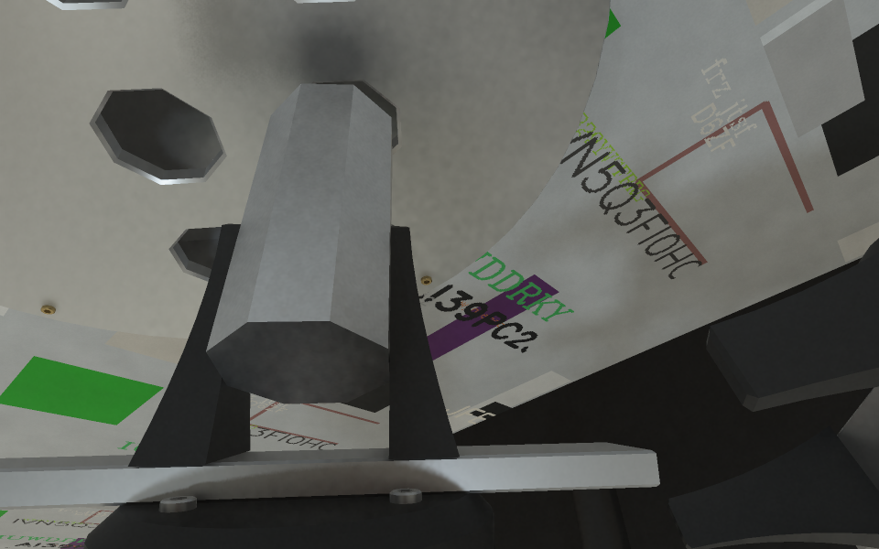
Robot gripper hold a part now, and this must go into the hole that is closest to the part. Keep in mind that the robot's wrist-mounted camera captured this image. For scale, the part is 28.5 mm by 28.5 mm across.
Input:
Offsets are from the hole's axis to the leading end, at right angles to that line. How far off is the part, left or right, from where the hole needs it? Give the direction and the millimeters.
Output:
3.1 mm left

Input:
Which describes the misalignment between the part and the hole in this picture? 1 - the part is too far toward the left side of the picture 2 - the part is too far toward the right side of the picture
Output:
1

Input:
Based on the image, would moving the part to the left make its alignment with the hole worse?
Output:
Yes

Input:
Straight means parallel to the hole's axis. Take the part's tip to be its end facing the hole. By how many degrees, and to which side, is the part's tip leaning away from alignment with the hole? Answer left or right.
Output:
3 degrees, right

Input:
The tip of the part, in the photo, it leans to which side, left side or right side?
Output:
right

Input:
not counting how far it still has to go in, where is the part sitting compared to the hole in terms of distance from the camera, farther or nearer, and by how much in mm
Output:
nearer, 9.9 mm

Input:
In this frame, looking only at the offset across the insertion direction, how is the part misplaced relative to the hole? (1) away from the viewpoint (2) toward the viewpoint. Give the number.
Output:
2

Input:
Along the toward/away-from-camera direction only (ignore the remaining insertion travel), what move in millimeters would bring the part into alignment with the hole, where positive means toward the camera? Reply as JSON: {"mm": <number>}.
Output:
{"mm": -9.9}
